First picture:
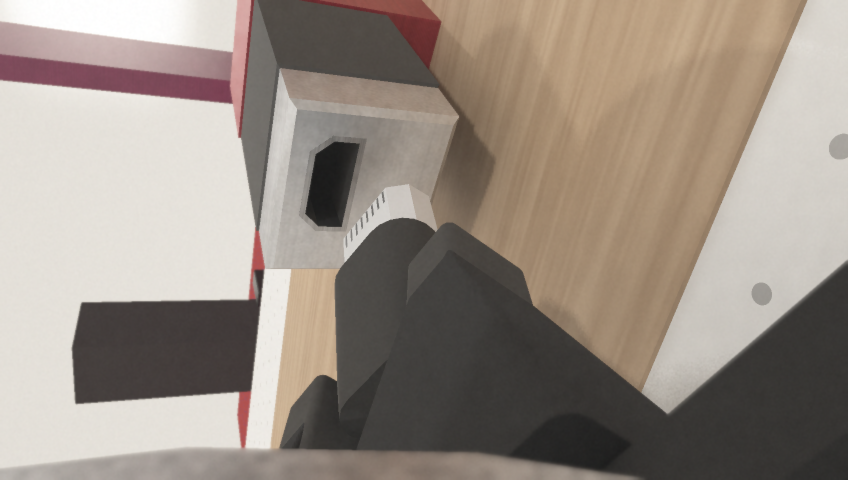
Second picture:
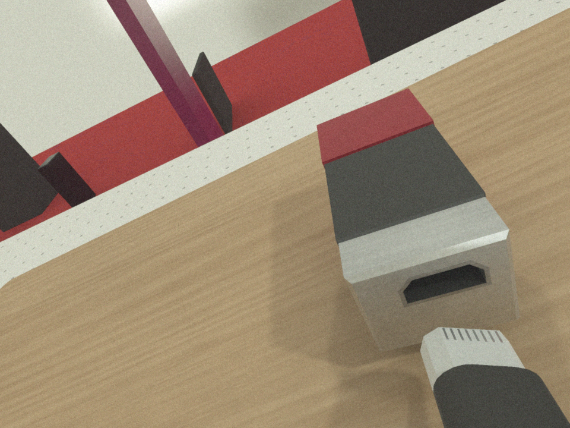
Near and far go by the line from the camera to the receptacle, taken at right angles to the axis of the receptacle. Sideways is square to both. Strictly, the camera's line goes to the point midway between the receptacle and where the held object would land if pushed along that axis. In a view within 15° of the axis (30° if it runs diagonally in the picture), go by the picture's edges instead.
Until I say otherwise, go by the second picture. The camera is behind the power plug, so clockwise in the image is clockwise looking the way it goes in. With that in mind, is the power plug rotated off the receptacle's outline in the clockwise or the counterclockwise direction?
It's rotated off in the clockwise direction.

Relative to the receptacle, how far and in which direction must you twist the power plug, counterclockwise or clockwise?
Twist it 24° counterclockwise.

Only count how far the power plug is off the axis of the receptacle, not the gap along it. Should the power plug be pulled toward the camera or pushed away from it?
pulled

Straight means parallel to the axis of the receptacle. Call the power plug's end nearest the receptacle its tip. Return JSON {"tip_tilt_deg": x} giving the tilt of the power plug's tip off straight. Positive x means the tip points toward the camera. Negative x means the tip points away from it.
{"tip_tilt_deg": -10}
